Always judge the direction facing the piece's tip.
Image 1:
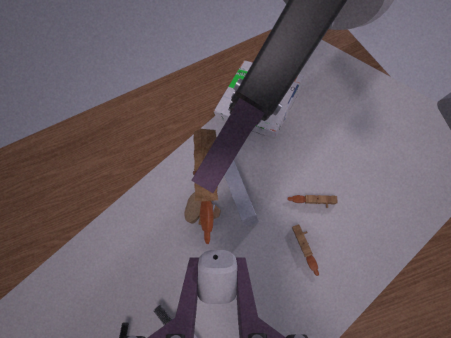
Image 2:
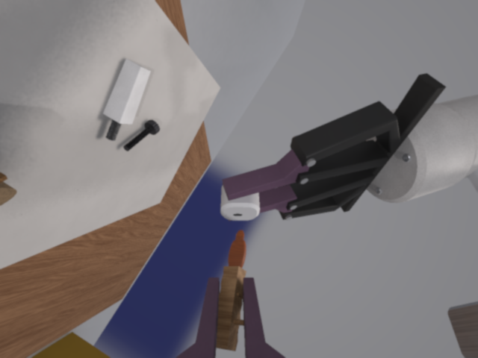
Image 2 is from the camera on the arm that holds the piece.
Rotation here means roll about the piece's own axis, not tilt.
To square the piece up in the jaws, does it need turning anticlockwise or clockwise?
Anticlockwise
